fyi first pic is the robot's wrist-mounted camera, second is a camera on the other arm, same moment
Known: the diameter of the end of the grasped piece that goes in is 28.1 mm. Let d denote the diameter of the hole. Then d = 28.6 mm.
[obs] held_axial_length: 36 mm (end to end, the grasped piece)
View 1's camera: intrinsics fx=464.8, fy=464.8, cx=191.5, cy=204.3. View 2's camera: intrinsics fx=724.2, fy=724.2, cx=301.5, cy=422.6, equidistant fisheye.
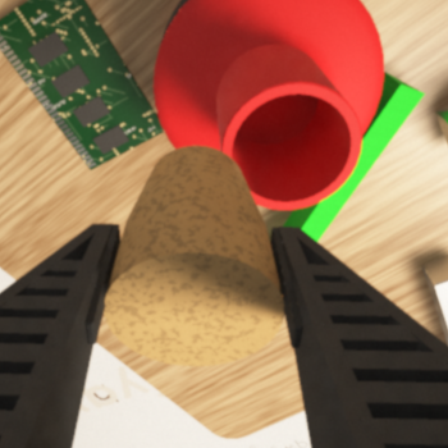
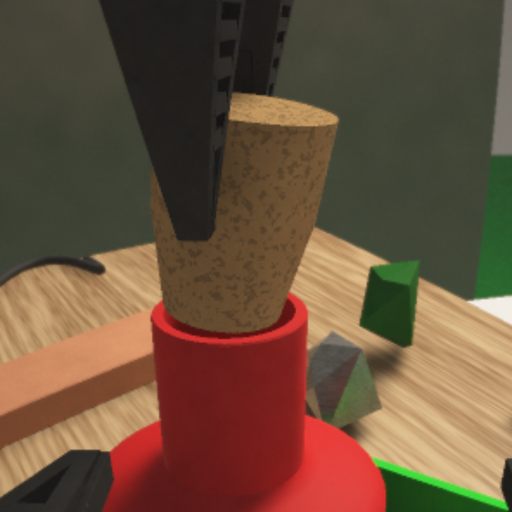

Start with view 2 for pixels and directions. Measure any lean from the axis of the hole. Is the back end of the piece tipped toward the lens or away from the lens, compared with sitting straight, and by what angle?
Toward the lens, 2°
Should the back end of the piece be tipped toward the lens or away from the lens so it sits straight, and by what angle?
Away from the lens, 2°
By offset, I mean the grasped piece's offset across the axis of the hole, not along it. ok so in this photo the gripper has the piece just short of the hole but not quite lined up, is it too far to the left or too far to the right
too far to the left
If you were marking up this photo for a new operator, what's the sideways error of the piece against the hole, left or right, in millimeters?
Left, 1 mm
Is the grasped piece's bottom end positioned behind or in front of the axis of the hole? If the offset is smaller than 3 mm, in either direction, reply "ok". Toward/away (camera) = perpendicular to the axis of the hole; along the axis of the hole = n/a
in front
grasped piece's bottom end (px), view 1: (196, 185)
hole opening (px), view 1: (291, 151)
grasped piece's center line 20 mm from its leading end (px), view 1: (195, 247)
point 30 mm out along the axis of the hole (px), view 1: (317, 219)
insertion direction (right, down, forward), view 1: [0.02, -0.52, 0.85]
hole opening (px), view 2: (229, 309)
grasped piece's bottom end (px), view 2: (221, 305)
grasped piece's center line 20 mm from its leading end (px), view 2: (234, 199)
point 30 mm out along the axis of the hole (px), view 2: (226, 173)
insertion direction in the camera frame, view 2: [-0.02, 0.84, 0.54]
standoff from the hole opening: 11 mm
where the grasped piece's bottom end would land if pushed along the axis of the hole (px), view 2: (223, 359)
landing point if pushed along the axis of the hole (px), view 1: (196, 164)
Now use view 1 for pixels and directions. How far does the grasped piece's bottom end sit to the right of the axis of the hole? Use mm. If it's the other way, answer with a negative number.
-23
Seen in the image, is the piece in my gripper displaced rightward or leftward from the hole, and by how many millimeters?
Leftward, 23 mm
